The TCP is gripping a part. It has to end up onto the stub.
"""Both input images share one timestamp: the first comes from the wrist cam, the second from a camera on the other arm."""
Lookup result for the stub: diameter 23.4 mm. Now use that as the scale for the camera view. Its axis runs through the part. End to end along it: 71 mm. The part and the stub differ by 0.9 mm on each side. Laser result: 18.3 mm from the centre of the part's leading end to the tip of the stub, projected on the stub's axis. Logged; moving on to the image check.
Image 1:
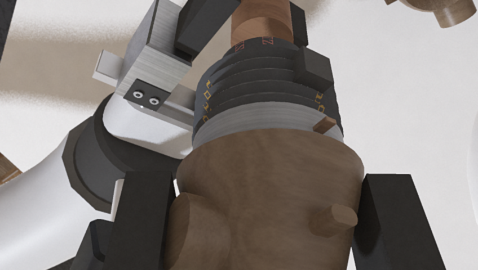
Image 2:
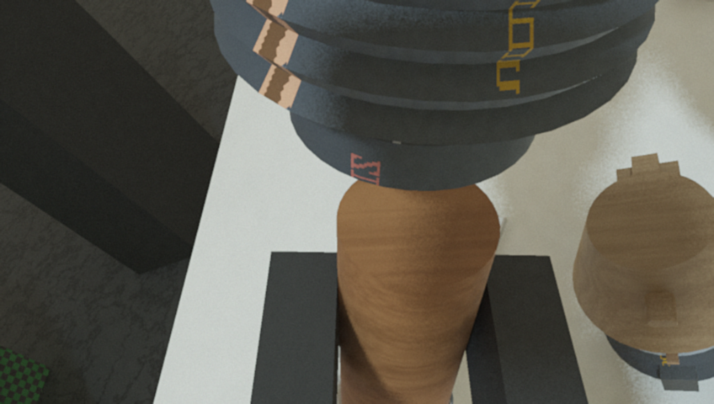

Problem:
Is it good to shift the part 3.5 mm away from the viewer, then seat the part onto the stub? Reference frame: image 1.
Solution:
Yes. It's already straight, so go ahead.
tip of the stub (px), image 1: x=261, y=43
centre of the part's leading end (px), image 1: x=263, y=71
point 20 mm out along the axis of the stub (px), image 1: x=263, y=82
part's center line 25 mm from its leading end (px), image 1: x=266, y=131
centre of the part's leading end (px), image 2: x=412, y=104
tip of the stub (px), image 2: x=417, y=219
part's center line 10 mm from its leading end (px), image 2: x=420, y=31
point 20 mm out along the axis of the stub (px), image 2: x=433, y=107
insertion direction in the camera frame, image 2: [-0.01, 0.68, 0.74]
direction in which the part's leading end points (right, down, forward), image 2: [-0.02, 0.68, 0.73]
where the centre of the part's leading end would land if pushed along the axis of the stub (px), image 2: x=401, y=204
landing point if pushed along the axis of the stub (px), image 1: x=261, y=35
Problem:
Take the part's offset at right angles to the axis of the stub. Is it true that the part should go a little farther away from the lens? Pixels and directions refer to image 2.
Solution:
No
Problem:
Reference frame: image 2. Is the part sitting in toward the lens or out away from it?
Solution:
out
